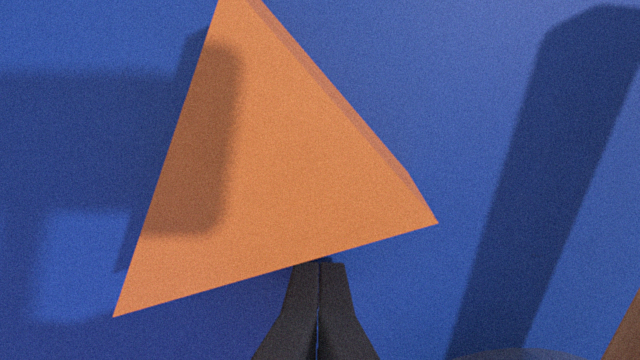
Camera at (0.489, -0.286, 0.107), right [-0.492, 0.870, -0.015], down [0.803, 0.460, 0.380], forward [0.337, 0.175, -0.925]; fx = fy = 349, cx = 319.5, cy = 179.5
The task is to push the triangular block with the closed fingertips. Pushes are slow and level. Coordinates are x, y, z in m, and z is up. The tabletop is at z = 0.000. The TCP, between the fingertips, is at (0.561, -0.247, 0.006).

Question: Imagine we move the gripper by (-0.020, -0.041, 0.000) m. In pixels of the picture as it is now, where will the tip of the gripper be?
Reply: (237, 189)

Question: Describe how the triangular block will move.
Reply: It slides, and turns clockwise by about 25° (seen from above).

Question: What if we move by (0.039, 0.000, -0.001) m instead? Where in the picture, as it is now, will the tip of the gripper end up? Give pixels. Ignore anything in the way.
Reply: (269, 354)

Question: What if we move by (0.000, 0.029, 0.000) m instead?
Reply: (387, 317)

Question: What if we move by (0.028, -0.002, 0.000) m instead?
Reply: (278, 335)

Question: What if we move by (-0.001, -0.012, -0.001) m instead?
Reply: (289, 267)
